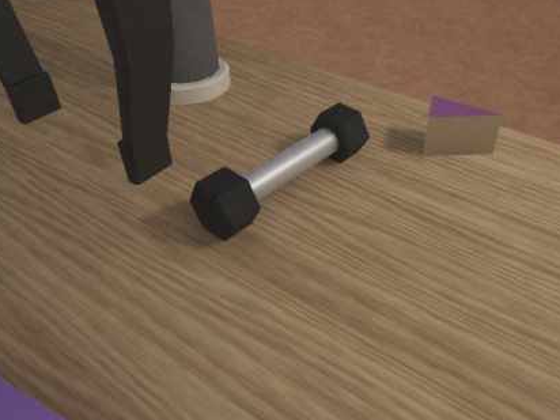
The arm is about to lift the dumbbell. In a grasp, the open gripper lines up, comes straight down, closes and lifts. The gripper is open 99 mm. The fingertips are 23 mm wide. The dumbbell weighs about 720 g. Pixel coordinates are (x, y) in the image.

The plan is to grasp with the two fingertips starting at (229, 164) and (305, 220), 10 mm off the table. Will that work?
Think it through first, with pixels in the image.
Way in: clear.
The fingers overlap it by 24 mm from their tips.
Width at the pads: 25 mm
Once gripped, the pads press on it head-on.
Weight: about 720 g
Center of mass: (287, 164), 26 mm horizontally from the middle of where it's gripped
The pads can hold that.
Answer: Yes
